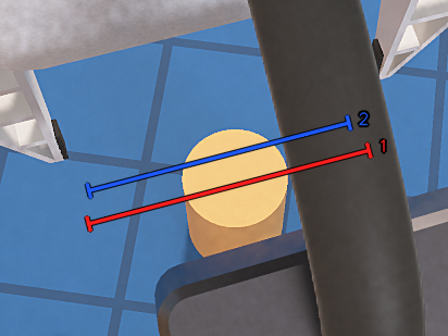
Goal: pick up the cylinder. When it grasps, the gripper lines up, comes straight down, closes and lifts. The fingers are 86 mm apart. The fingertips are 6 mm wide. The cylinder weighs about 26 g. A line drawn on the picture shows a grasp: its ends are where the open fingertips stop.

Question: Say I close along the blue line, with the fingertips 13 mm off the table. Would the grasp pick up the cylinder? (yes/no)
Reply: no
